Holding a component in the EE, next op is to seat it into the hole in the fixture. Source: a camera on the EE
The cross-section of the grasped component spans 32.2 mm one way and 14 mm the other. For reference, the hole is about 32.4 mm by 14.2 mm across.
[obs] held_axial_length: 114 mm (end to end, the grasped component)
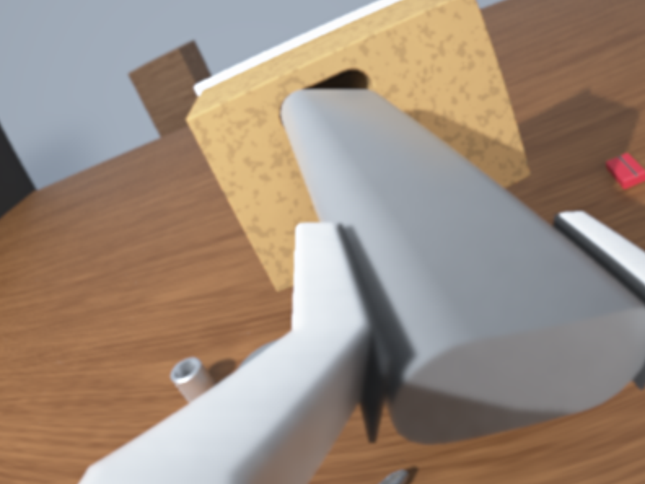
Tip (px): [334, 112]
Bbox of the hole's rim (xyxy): [281, 69, 373, 135]
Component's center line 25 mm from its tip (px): [353, 135]
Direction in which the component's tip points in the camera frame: [-0.04, -0.27, 0.96]
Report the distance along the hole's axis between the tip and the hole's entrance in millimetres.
Unclear when looking along the axis: probably 8 to 26 mm. A look from the side would help.
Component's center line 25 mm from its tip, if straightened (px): [350, 134]
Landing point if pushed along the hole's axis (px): [327, 102]
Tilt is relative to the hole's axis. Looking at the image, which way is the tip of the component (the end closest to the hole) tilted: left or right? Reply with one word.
left
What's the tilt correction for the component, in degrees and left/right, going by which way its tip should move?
2° right
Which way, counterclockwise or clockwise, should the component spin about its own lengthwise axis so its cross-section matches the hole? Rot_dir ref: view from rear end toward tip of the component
Counterclockwise
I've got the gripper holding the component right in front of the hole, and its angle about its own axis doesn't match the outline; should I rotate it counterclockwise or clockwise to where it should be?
Rotate it 25° counterclockwise.
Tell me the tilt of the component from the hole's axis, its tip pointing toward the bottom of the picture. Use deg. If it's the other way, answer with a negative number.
-1
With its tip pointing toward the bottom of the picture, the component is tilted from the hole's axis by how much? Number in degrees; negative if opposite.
-1
